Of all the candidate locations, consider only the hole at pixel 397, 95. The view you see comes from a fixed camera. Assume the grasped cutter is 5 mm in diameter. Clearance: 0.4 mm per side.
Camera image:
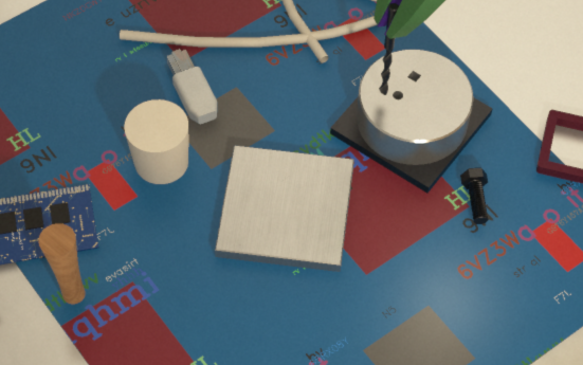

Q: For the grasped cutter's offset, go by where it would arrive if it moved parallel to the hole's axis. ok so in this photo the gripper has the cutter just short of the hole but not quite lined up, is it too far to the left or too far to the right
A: too far to the left
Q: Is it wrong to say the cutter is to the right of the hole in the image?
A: Yes
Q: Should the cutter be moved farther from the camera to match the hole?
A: Yes
